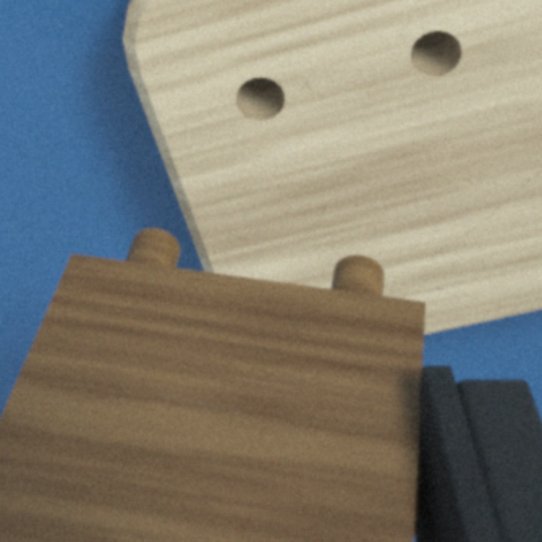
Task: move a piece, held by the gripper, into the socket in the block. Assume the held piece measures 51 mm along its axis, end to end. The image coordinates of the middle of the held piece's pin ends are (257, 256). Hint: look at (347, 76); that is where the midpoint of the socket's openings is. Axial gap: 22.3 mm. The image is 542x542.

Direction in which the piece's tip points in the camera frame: [0.20, -0.52, 0.83]
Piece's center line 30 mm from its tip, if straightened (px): (260, 478)
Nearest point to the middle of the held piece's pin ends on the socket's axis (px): (365, 177)
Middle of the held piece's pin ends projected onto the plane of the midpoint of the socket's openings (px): (255, 147)
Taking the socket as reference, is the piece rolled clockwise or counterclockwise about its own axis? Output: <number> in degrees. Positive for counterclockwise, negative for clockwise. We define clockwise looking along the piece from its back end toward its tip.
-18
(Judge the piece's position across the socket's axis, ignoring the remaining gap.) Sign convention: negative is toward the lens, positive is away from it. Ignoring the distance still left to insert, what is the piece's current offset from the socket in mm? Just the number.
8
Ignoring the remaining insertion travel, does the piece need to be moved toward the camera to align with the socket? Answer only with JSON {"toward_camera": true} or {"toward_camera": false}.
{"toward_camera": true}
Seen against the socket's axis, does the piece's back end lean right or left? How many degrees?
Left, 10°
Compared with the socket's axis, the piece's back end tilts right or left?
Left
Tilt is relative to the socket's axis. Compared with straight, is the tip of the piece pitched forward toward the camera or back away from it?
The tip is pitched forward toward the camera.
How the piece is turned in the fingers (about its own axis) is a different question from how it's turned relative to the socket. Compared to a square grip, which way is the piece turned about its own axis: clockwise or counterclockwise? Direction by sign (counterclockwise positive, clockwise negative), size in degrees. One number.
0
